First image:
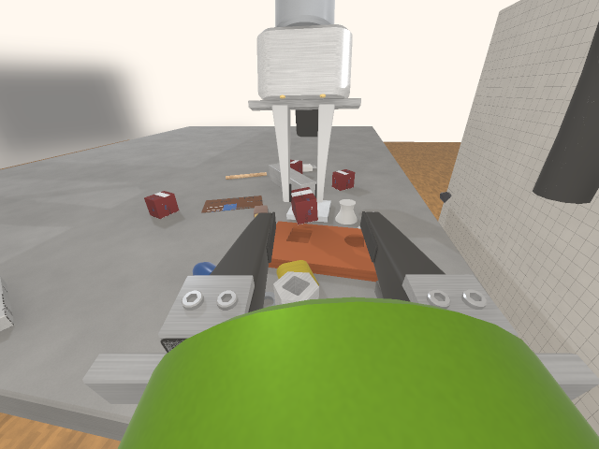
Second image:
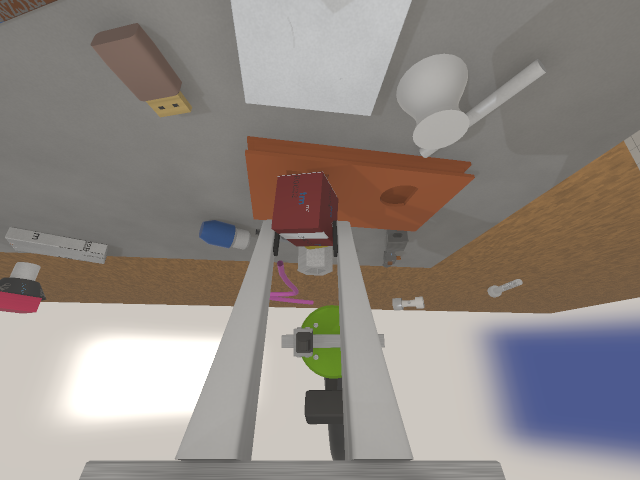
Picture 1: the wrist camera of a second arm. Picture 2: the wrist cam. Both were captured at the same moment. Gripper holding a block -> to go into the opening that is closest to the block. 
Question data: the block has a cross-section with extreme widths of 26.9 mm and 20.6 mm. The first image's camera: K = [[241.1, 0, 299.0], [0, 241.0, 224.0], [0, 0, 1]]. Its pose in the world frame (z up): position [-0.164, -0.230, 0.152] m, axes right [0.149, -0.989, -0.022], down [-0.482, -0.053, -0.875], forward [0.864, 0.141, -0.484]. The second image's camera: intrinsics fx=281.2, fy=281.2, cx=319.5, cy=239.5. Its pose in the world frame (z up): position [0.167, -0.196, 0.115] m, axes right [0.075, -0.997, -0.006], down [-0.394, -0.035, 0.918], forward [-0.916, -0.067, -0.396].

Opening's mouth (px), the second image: (305, 187)
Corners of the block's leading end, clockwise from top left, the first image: (292, 211), (310, 207), (317, 220), (298, 224)
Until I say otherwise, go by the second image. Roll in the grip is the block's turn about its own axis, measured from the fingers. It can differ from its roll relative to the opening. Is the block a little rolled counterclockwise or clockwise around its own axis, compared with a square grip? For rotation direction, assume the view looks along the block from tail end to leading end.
Counterclockwise
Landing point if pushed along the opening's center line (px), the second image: (310, 166)
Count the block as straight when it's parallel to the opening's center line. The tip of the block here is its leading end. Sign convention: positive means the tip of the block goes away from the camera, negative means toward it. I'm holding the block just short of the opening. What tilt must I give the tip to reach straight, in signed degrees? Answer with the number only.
7.3
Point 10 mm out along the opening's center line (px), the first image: (300, 225)
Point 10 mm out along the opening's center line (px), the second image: (304, 203)
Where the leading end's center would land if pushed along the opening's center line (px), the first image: (304, 225)
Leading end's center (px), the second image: (310, 187)
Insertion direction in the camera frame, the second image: [0.01, -0.92, 0.40]
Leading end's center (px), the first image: (304, 215)
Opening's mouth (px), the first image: (300, 234)
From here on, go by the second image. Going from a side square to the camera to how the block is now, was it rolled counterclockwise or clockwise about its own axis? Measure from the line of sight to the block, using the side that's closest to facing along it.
Counterclockwise
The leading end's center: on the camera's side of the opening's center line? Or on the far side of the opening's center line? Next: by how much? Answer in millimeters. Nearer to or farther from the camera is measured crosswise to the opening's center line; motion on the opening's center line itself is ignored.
Camera's side, 18.1 mm
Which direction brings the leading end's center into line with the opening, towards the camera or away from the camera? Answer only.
Away
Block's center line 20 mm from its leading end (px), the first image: (303, 198)
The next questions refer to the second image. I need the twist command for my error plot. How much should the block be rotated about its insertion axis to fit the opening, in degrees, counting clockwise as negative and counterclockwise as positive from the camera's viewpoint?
-26.1°
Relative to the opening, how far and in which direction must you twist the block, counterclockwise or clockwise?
Twist it 26.1° clockwise.
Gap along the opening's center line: 11.8 mm
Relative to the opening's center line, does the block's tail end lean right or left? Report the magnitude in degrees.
Left, 3.3 deg
